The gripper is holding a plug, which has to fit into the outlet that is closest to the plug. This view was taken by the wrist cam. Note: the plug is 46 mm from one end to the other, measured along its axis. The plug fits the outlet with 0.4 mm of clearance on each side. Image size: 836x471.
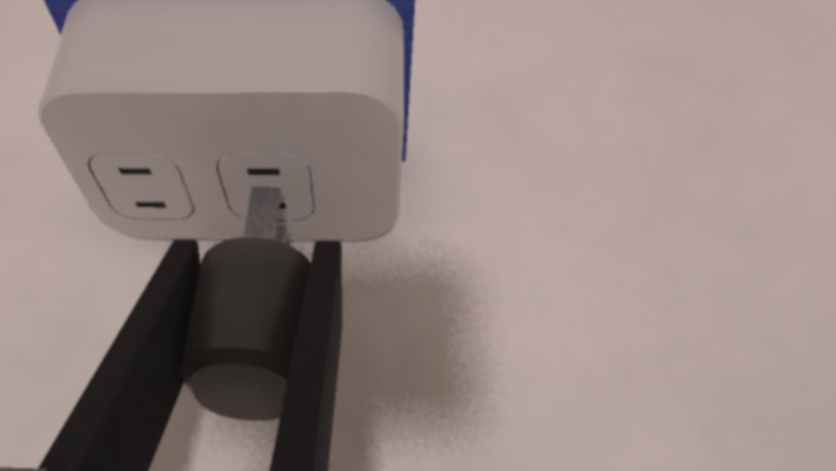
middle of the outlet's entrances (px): [267, 189]
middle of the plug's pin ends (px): [270, 207]
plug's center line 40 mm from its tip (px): [247, 364]
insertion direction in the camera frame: [0.05, -0.88, 0.47]
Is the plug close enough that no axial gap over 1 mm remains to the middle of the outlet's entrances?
no
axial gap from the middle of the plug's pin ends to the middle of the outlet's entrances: 5 mm
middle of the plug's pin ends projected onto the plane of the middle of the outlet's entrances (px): [272, 189]
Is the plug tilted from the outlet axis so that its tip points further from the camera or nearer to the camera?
further
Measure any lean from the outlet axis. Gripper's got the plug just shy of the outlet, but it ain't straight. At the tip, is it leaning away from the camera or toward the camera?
Away
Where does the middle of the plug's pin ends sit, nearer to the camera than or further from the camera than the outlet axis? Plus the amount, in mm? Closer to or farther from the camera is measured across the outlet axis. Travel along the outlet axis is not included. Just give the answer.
0 mm
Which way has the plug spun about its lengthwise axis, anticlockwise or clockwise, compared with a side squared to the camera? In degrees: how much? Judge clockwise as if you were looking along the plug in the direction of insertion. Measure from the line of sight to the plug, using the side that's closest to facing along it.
anticlockwise, 12°
